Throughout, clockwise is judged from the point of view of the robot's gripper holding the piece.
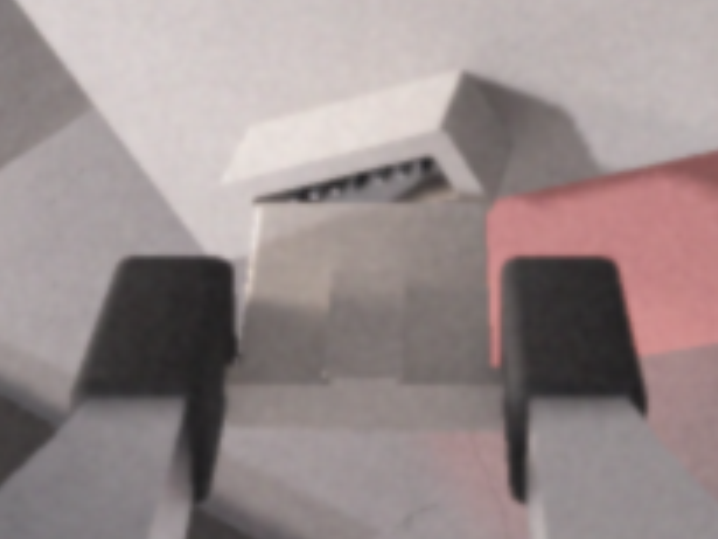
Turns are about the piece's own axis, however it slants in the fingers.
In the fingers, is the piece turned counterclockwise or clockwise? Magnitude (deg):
0 deg
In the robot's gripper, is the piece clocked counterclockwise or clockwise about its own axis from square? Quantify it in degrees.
0 deg
